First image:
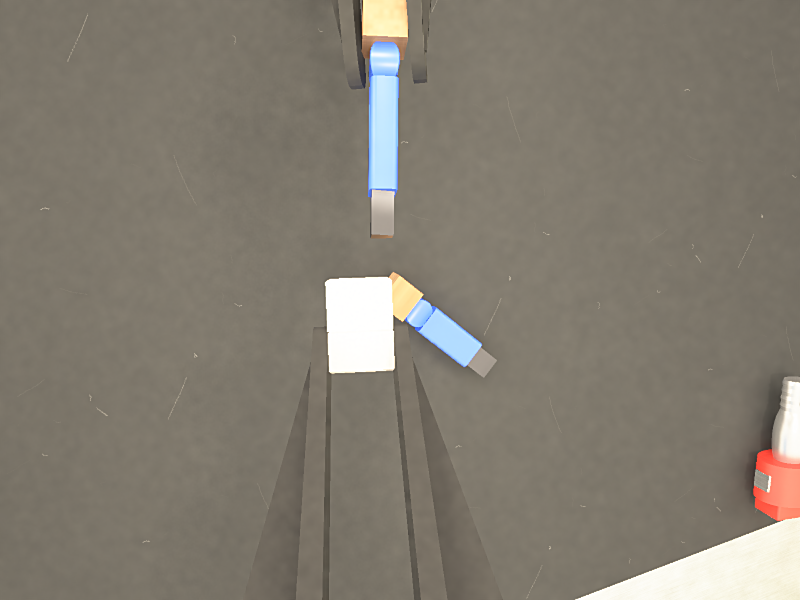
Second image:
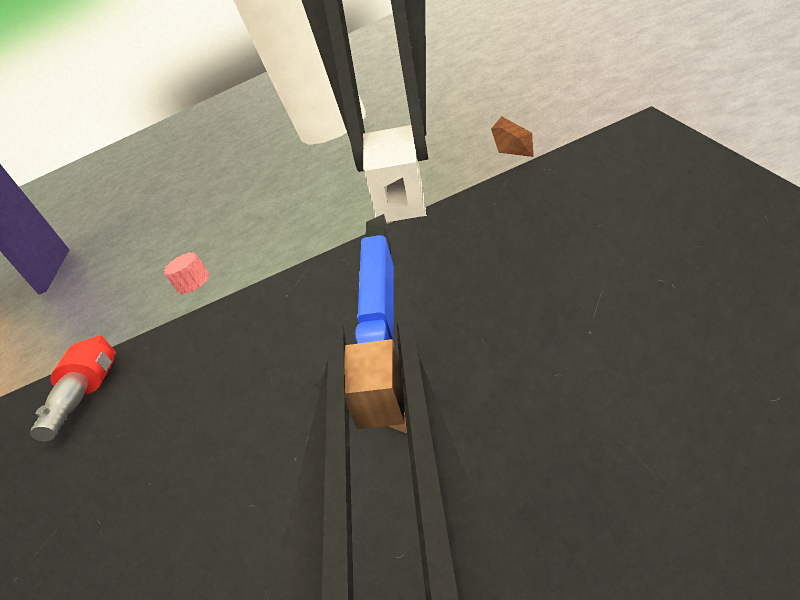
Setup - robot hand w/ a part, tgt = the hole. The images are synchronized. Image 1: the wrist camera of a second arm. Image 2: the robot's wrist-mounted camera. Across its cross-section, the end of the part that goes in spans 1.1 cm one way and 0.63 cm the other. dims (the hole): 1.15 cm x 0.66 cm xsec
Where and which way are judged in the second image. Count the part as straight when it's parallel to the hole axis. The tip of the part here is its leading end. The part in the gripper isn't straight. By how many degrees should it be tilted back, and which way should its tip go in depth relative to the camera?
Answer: 5°, tip away from the camera
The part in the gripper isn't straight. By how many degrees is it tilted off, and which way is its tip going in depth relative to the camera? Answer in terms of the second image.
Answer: 5°, tip toward the camera
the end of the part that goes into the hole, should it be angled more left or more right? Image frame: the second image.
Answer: left
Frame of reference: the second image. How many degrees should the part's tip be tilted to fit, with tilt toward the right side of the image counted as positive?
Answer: -2°
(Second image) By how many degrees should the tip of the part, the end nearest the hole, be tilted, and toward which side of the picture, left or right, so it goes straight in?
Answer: 2° to the left
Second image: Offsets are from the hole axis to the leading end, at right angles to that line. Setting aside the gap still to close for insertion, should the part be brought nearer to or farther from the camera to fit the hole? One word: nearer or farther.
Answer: nearer
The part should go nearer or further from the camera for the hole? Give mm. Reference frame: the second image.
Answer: Nearer, 4.7 mm.
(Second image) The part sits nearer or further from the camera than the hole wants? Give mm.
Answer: Further, 4.7 mm.
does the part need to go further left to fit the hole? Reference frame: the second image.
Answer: no
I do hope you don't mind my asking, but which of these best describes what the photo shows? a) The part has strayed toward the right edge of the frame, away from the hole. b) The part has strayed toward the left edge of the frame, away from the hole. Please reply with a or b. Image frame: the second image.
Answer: b
